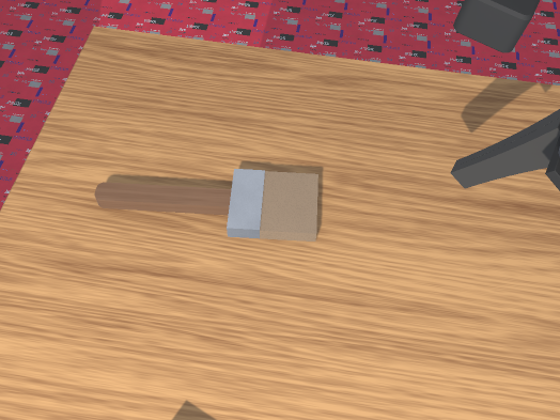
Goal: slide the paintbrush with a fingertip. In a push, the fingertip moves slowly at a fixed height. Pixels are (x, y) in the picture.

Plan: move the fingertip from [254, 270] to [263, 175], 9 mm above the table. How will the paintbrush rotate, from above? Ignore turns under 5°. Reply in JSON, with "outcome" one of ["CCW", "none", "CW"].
{"outcome": "CCW"}

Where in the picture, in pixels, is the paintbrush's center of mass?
[234, 202]
